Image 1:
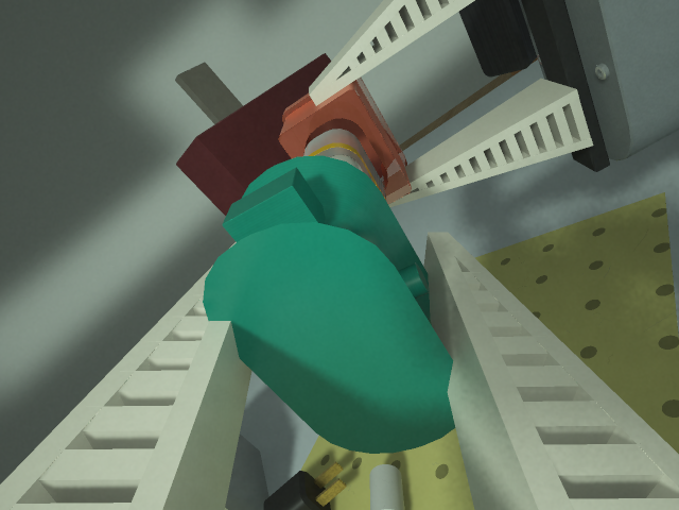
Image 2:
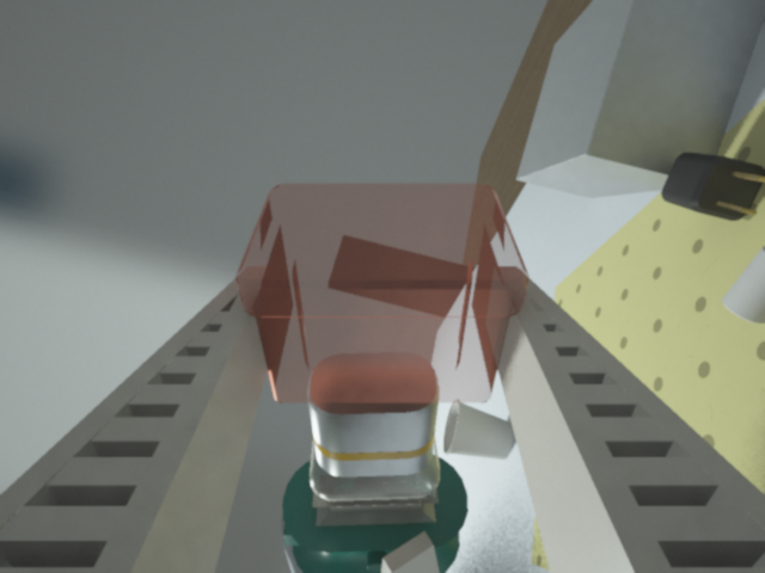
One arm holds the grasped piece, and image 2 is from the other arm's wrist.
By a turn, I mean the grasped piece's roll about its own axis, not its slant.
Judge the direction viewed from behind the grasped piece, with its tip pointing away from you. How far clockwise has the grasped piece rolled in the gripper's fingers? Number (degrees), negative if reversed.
-29
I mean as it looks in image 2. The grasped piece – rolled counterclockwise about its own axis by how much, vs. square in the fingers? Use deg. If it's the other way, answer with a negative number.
-29
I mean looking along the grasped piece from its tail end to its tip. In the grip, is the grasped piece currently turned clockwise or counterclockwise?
Counterclockwise
